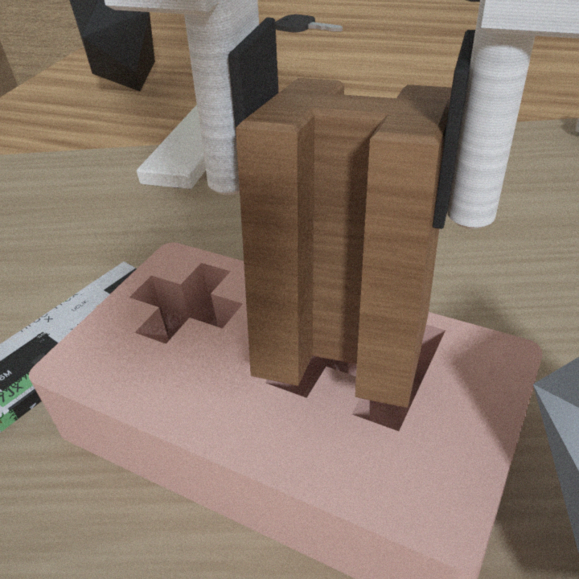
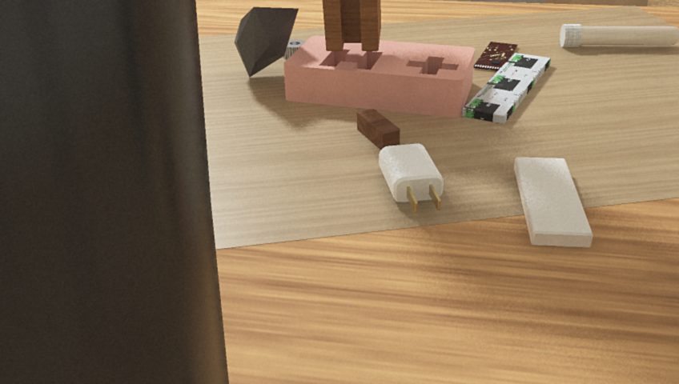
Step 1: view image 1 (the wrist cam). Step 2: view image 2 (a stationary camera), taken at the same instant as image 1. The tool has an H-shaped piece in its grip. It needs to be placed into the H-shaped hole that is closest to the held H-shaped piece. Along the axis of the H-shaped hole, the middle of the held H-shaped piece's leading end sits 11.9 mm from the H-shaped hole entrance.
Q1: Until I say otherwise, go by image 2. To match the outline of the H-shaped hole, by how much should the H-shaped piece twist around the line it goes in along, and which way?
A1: Clockwise, 11°.
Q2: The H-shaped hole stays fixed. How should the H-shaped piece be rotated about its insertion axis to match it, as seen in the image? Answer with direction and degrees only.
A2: clockwise 11 degrees
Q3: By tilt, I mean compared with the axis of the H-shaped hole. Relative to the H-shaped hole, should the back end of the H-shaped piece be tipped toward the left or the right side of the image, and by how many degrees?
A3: Toward the right side, 2 degrees
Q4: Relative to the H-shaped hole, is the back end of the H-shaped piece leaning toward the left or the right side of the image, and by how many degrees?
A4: Toward the left side, 2 degrees
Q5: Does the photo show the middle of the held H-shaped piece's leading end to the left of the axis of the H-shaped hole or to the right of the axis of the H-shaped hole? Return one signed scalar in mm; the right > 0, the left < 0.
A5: 2
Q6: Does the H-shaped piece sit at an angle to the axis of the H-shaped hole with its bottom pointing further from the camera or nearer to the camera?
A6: Further
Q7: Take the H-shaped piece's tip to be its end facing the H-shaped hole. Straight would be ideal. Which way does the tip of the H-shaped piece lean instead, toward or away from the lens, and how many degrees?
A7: Away from the lens, 10°
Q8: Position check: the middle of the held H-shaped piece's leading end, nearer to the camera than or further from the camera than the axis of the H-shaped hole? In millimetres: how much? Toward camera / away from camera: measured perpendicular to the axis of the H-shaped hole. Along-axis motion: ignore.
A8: 8 mm further
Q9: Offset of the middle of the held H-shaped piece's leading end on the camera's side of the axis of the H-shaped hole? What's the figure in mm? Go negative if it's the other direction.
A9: -8
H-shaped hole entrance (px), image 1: (357, 355)
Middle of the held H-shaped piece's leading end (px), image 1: (344, 347)
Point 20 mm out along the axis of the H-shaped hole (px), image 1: (357, 303)
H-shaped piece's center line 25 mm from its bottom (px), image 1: (348, 263)
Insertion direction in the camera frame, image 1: [0.08, 0.75, 0.66]
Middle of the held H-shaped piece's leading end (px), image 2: (354, 39)
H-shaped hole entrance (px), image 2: (351, 58)
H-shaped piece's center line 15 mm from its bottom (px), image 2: (353, 20)
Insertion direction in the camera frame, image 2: [0.02, 0.86, 0.50]
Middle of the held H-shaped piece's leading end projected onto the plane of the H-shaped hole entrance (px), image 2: (354, 54)
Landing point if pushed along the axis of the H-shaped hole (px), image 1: (345, 377)
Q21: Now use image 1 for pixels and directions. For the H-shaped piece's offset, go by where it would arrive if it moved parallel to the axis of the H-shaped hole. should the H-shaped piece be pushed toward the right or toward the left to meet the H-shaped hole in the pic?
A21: toward the right
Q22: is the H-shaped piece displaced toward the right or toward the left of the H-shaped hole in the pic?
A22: toward the left
